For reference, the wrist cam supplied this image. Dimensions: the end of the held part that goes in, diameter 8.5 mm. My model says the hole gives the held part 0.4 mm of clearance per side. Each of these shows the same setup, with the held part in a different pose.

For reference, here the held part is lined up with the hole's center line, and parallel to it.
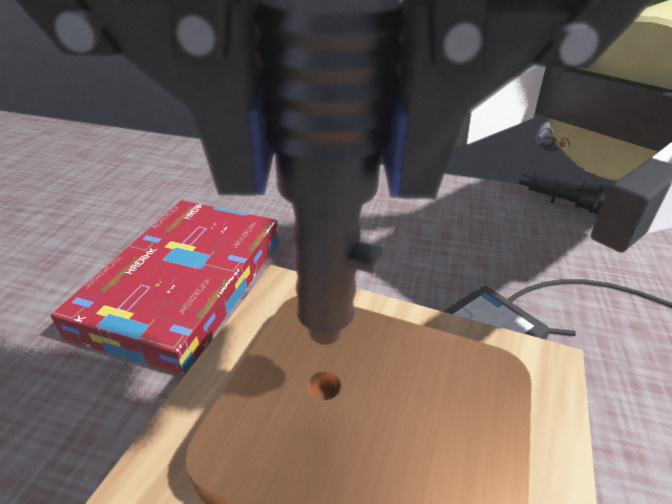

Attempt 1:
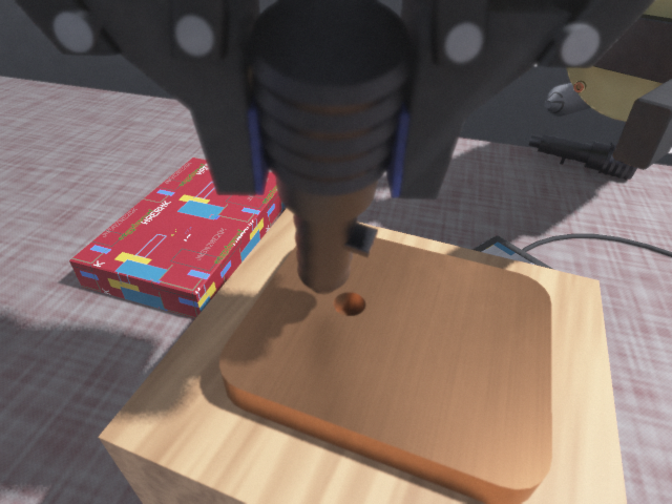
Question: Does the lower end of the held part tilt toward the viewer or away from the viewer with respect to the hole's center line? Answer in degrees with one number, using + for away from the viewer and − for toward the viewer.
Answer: 19

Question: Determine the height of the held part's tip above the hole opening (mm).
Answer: 8.9
